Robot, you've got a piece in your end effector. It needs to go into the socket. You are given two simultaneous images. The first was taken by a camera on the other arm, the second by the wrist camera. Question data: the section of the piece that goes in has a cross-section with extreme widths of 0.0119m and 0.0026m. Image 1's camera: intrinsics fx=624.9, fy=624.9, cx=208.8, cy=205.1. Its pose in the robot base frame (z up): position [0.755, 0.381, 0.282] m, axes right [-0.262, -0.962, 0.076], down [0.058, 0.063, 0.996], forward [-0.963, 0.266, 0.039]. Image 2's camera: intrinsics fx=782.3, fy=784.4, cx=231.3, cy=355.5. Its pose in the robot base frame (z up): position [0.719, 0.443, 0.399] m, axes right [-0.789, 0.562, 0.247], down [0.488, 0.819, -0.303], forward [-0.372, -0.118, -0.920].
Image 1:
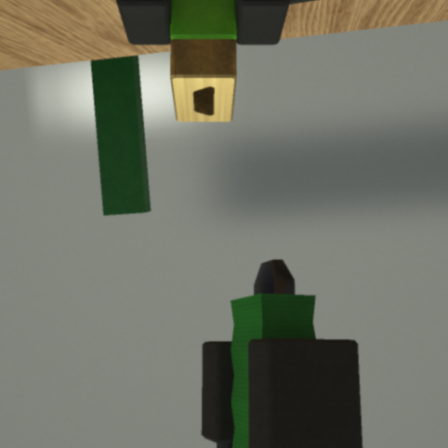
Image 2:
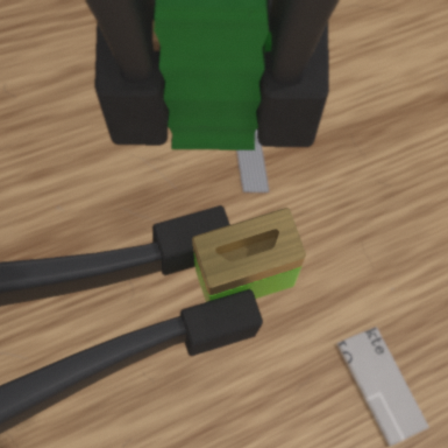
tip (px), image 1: (270, 261)
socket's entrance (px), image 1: (203, 101)
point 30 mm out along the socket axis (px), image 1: (203, 273)
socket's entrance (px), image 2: (249, 246)
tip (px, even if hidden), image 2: (213, 138)
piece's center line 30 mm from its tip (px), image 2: (212, 31)
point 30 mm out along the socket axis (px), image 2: (256, 189)
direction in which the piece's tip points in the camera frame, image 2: [-0.02, 0.15, 0.99]
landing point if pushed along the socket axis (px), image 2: (214, 201)
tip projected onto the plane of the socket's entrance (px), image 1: (266, 93)
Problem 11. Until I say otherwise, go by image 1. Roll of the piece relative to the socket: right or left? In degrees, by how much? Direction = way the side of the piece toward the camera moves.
right, 19 deg
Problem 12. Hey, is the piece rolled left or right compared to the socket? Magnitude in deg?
right, 19 deg
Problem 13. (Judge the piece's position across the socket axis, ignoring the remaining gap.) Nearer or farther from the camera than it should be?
nearer
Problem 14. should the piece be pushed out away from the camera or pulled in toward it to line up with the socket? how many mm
pushed out away from the camera, 3.0 mm
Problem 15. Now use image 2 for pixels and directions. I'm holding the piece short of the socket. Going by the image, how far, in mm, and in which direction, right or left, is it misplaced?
7.1 mm, left
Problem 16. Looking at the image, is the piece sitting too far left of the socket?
Yes
